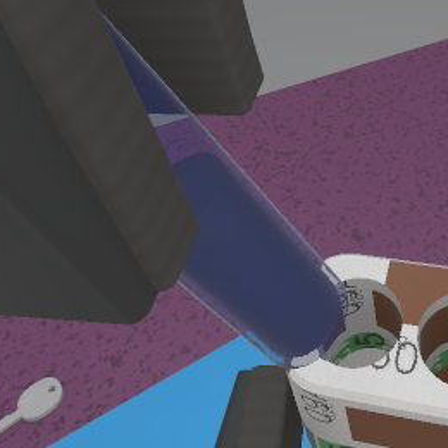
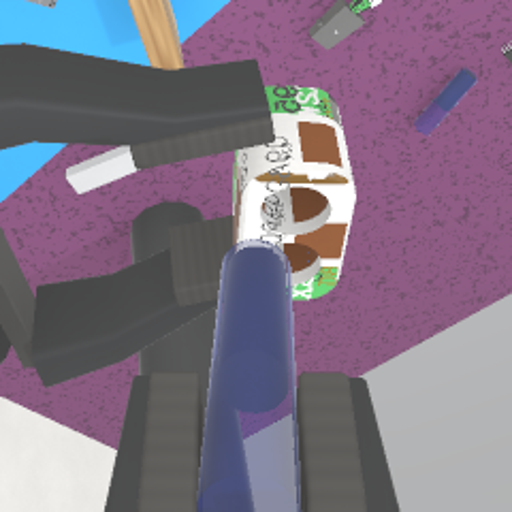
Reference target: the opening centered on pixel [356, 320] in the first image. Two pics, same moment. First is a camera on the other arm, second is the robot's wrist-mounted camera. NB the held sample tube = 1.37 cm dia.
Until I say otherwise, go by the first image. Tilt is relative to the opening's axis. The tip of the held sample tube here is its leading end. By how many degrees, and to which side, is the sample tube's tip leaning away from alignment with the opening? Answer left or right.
20.0 degrees, right
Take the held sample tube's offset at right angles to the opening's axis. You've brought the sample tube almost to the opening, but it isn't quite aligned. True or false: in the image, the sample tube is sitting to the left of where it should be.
True
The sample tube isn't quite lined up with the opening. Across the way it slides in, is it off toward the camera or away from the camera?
toward
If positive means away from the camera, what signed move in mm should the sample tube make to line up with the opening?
+7 mm
